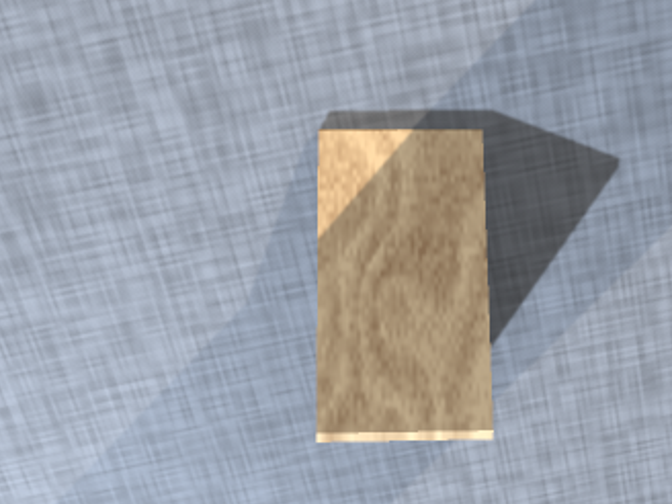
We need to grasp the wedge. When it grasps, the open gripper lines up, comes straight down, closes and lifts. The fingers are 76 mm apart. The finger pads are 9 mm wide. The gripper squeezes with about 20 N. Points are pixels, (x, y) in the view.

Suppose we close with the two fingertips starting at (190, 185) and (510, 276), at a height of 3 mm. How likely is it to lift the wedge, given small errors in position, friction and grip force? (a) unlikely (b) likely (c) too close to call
b
